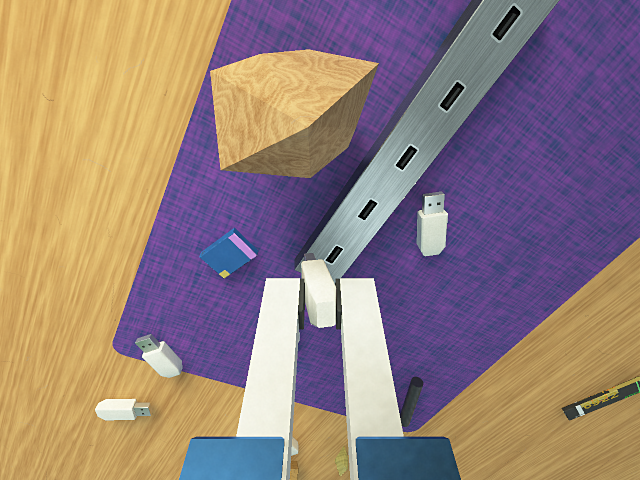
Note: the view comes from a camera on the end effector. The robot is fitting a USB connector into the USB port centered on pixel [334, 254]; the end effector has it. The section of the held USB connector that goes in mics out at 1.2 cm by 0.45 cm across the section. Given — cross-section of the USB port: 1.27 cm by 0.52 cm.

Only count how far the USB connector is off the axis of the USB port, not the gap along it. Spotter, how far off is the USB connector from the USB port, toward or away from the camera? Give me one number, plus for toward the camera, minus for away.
+24.0 mm
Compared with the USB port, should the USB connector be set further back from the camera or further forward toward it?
Further back
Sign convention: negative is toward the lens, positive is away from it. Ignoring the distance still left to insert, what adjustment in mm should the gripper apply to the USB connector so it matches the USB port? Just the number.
24.0
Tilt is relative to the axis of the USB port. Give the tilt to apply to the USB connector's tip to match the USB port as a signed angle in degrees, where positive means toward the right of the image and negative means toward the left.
+7.4°
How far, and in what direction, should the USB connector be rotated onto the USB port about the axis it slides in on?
32.1 degrees clockwise
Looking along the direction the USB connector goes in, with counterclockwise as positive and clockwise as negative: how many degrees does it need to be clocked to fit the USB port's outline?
-32.1°
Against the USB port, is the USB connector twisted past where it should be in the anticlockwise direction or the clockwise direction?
anticlockwise
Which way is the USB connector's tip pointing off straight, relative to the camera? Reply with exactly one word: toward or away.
away
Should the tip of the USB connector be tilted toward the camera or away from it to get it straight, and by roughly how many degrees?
Toward the camera, 8.6°
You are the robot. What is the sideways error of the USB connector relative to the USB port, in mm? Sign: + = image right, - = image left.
-13.9 mm
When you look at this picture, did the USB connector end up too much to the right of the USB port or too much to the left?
left
